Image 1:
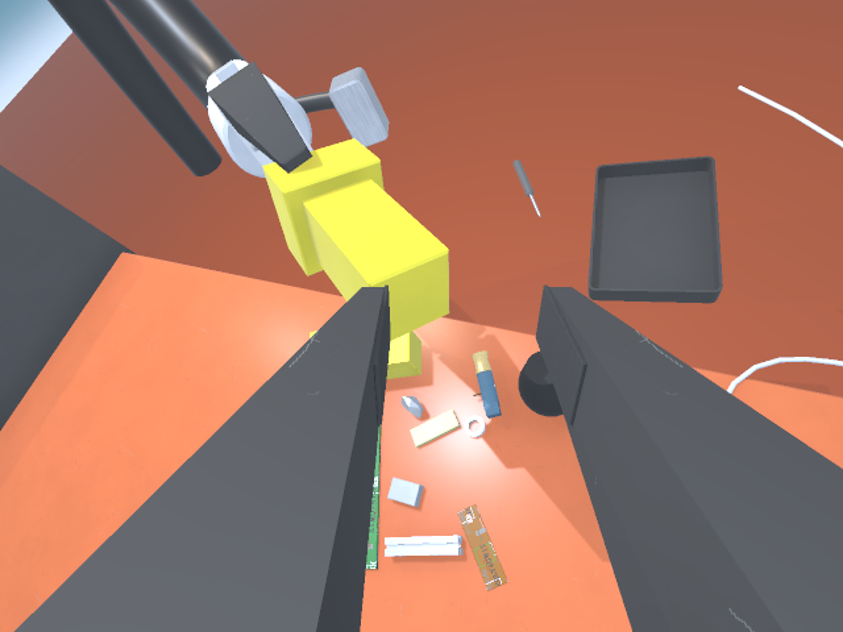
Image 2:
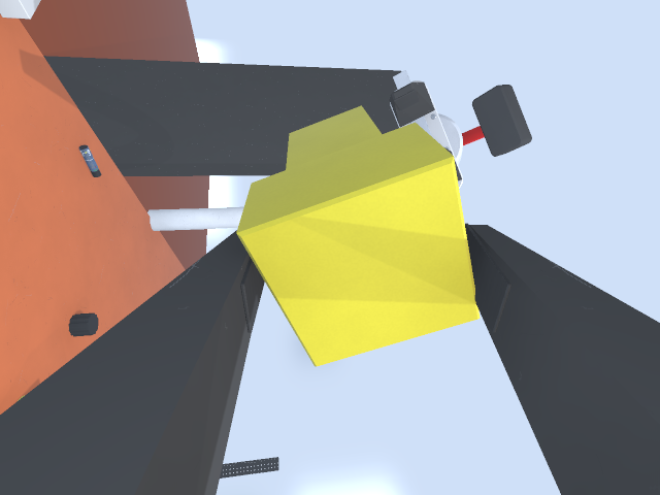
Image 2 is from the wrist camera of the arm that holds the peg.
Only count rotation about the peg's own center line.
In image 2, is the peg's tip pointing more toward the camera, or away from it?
Away

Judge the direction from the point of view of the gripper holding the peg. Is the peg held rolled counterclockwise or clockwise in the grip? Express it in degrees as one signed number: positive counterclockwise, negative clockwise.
19
